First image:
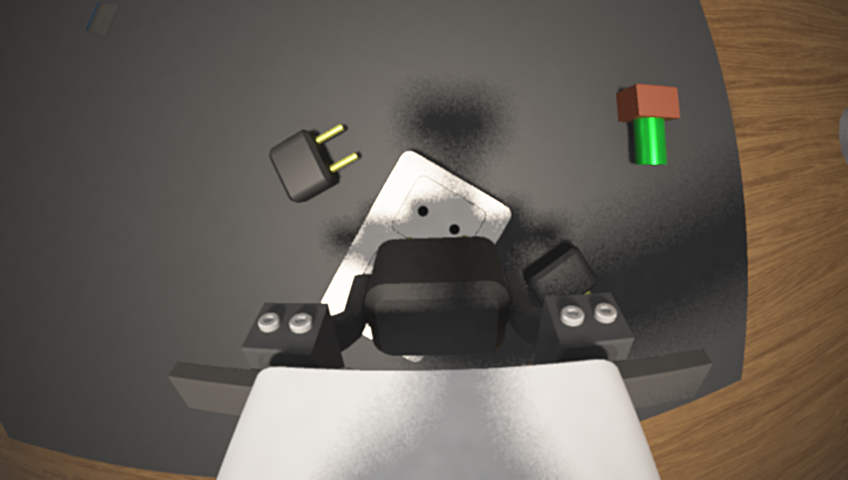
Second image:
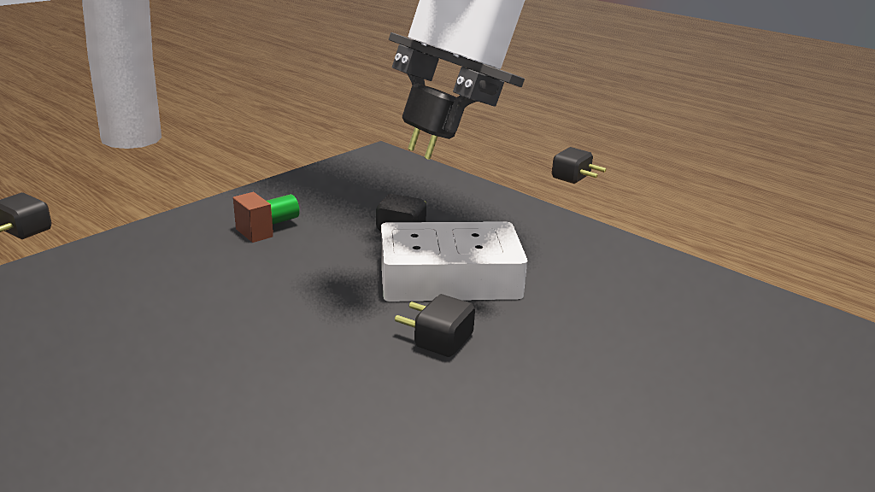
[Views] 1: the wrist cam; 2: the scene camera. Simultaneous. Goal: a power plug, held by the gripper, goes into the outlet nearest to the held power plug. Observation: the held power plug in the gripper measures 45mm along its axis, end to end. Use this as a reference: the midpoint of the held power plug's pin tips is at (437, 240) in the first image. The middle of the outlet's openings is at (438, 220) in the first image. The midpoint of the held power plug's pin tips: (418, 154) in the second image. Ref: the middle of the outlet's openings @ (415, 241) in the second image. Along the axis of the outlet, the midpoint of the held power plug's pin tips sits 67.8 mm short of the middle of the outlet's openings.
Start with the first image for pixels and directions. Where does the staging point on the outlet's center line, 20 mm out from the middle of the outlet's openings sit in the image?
(438, 224)
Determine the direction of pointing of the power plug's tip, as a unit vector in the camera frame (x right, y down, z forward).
[0.03, -0.50, 0.87]
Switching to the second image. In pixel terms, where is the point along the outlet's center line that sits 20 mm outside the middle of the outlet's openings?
(416, 216)
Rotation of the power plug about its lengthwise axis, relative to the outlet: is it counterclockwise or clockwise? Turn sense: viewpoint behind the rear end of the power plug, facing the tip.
Counterclockwise
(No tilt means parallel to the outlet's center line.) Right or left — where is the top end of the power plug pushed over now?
It is pushed over to the right.
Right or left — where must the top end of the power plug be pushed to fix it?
It must be pushed to the left.
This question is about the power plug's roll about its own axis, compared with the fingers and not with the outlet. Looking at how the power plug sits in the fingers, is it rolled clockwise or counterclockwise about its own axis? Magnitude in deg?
0°
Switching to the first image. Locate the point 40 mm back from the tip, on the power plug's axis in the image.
(437, 316)
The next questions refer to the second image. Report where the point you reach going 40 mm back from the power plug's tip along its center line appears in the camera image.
(437, 98)
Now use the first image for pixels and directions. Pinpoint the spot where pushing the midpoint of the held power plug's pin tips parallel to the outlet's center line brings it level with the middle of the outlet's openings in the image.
(438, 221)
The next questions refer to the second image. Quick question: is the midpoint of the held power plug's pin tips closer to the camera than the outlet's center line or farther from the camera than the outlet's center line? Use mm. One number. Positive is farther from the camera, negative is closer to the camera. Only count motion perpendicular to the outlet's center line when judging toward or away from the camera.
0.3
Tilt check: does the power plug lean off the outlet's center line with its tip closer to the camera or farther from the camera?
Closer
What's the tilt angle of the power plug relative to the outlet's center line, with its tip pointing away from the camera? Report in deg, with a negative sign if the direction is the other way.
-13
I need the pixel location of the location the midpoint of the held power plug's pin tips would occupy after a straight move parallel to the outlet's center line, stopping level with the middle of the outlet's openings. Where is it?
(416, 241)
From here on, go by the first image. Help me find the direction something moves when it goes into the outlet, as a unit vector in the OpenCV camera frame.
[0.05, -0.15, 0.99]
